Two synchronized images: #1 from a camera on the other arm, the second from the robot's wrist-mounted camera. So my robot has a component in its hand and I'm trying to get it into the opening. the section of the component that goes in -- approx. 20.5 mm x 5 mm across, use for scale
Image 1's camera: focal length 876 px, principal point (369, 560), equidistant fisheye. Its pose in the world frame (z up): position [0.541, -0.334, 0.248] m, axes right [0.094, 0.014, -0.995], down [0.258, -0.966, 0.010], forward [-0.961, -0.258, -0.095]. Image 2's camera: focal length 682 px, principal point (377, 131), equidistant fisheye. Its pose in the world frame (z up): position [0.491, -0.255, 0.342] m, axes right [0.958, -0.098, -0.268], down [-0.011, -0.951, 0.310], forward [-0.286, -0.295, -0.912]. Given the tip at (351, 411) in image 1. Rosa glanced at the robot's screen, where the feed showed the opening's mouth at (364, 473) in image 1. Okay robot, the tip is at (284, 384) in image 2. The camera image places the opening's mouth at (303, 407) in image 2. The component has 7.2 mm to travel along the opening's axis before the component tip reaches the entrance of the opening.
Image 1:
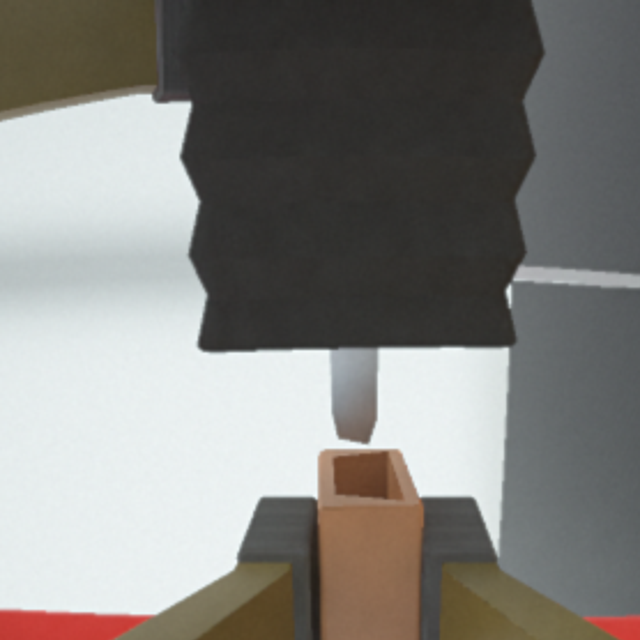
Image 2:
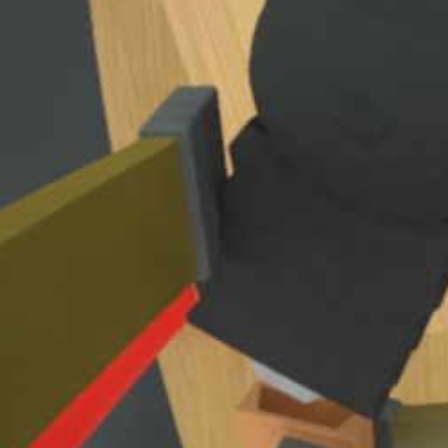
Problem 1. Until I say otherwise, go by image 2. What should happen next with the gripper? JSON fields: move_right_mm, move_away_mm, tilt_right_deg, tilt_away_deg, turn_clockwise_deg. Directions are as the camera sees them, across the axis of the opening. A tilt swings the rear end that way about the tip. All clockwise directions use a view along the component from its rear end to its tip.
{"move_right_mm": 3.4, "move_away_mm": 0.0, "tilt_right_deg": -19, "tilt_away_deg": 11, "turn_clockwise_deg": 0}

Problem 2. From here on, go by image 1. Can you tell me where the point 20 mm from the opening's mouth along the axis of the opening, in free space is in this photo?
(364, 310)

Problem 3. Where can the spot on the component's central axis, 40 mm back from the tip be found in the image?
(351, 88)

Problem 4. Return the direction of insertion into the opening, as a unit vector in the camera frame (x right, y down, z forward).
[0.00, 0.94, 0.34]

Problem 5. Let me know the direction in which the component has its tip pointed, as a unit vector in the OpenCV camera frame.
[-0.01, 0.75, 0.67]

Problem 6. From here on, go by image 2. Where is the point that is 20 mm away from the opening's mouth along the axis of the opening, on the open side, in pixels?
(295, 335)

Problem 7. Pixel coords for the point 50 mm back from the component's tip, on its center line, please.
(359, 197)

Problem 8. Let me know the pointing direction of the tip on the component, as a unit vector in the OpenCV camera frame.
[-0.33, 0.84, 0.43]

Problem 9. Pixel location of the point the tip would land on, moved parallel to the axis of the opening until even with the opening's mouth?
(287, 409)

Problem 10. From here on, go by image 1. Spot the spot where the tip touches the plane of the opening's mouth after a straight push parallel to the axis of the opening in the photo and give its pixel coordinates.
(351, 467)

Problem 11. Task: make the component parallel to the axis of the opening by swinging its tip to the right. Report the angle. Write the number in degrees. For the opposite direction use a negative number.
0
